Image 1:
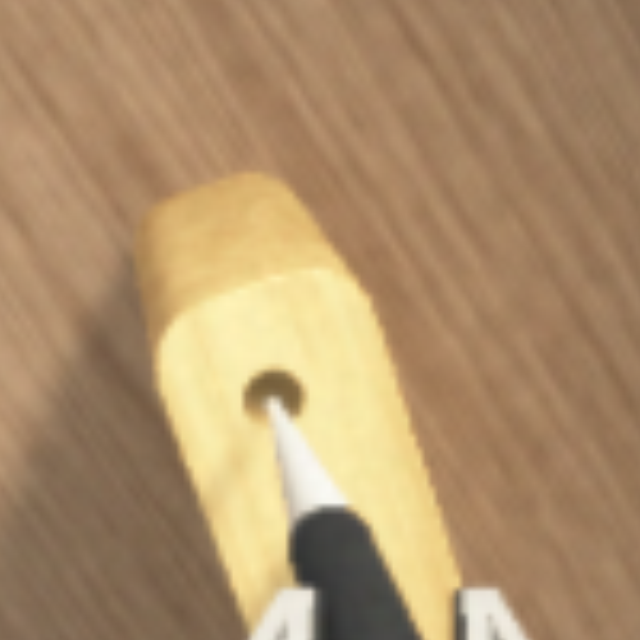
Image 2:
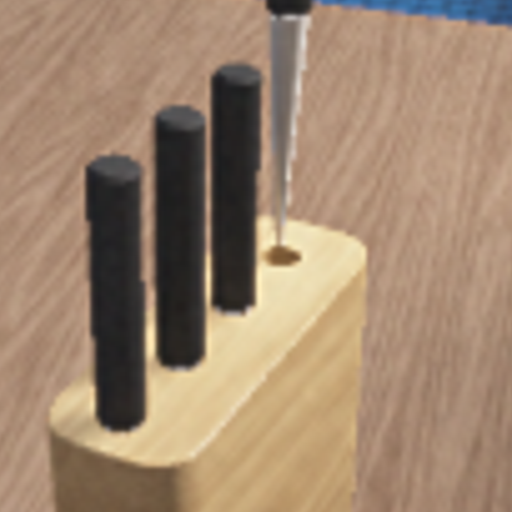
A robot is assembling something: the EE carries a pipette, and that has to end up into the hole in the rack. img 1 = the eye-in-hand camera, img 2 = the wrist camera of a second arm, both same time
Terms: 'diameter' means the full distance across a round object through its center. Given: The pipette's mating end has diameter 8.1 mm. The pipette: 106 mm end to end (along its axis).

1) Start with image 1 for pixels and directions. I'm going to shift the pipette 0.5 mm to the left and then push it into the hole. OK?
Not yet. That move goes the wrong way. Shift the pipette 0.5 mm to the right. Then slide it straight in.
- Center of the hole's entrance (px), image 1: (274, 399)
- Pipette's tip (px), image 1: (271, 404)
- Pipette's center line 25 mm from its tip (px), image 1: (295, 460)
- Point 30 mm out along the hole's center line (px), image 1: (301, 467)
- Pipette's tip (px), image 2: (279, 245)
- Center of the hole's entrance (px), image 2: (280, 256)
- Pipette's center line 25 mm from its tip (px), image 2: (283, 141)
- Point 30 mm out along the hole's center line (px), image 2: (284, 131)
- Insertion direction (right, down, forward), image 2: [-0.08, 0.88, 0.47]
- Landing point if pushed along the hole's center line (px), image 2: (278, 255)
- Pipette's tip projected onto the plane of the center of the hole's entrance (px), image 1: (269, 398)
